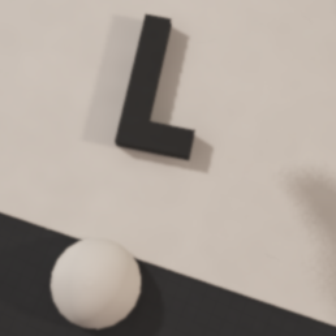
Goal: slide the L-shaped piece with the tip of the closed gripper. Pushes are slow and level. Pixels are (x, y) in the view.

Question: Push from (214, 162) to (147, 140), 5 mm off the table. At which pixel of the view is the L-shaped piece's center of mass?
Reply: (150, 96)

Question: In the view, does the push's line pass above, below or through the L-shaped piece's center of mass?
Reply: Below it

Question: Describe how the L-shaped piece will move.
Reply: It slides, and turns clockwise by about 30° (seen from above).
